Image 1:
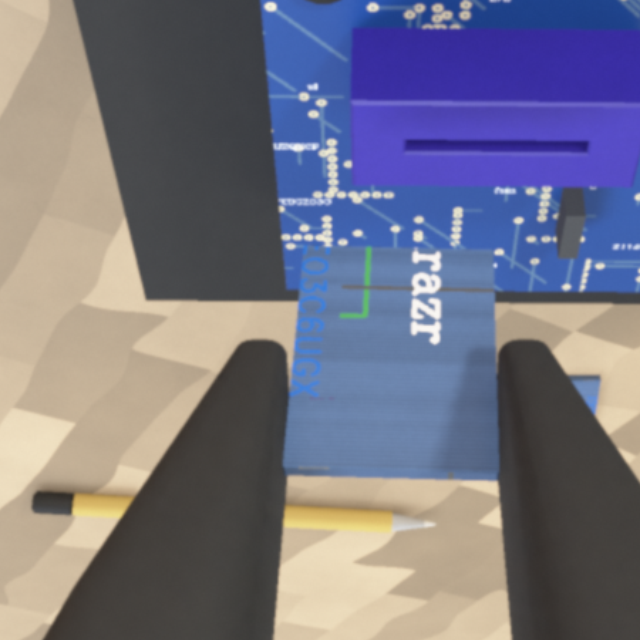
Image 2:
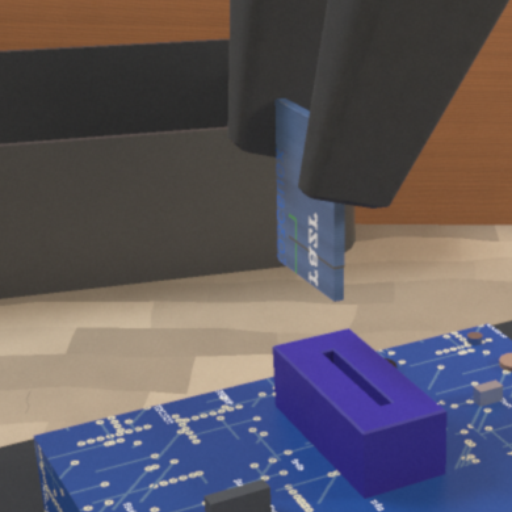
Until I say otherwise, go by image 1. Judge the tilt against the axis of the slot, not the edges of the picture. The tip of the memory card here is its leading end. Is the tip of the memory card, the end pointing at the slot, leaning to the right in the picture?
Yes
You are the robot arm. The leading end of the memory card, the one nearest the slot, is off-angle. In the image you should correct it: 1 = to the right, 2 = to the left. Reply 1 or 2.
2
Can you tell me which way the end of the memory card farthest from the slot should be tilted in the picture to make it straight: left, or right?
Right
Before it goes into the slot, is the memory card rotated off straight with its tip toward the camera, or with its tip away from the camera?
It's rotated with its tip away from the camera.
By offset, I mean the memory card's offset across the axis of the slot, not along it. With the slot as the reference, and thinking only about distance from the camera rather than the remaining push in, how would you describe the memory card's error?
Further from the camera than the target
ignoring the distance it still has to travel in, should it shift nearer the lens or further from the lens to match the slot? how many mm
nearer the lens, 2 mm
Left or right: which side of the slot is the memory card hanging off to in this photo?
left
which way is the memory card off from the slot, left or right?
left
